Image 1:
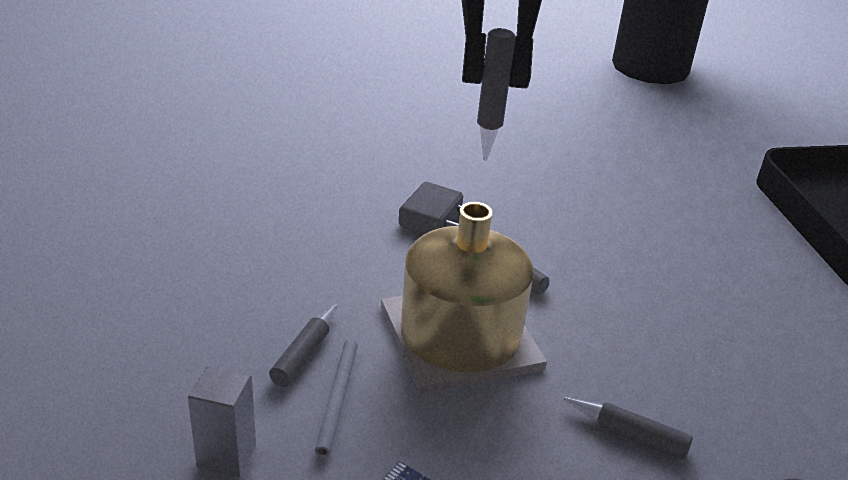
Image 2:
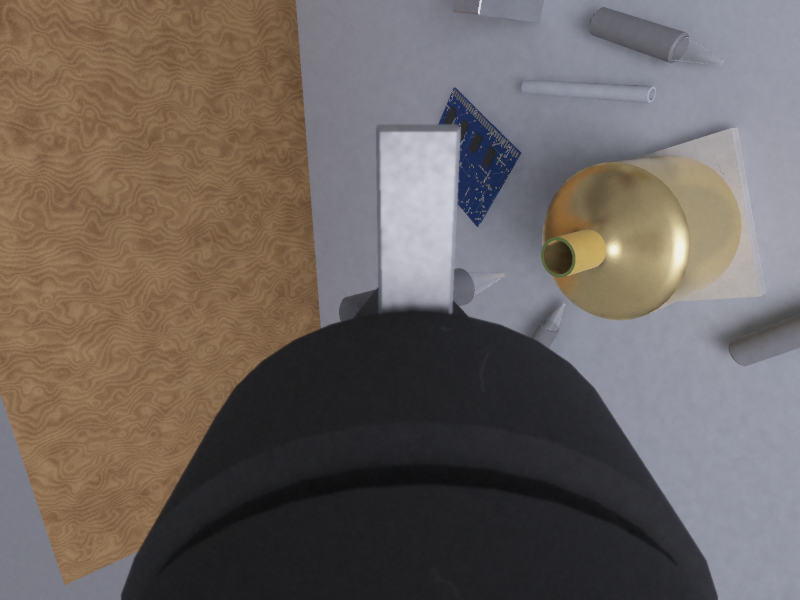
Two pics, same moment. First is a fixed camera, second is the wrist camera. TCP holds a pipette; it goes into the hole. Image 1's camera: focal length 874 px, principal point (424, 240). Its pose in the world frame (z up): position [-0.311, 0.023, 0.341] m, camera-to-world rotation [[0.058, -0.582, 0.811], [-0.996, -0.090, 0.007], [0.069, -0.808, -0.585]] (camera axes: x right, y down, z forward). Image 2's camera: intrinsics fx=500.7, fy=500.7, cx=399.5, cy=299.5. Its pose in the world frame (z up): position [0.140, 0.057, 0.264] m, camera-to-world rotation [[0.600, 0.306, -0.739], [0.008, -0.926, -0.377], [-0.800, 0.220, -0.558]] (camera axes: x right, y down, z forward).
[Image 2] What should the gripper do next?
It's lined up and straight, so guide it straight in.
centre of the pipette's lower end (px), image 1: (485, 159)
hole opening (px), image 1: (476, 210)
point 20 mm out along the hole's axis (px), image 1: (480, 175)
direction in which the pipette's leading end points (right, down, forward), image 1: [-0.07, 0.81, 0.58]
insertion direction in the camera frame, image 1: [-0.07, 0.81, 0.59]
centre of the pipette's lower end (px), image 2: (502, 274)
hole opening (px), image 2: (557, 257)
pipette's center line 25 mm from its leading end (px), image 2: (447, 290)
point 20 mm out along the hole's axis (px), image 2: (521, 267)
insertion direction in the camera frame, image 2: [0.80, -0.22, 0.56]
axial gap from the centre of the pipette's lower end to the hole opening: 28.6 mm
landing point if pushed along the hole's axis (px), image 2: (555, 259)
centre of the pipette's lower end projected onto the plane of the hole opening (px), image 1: (478, 211)
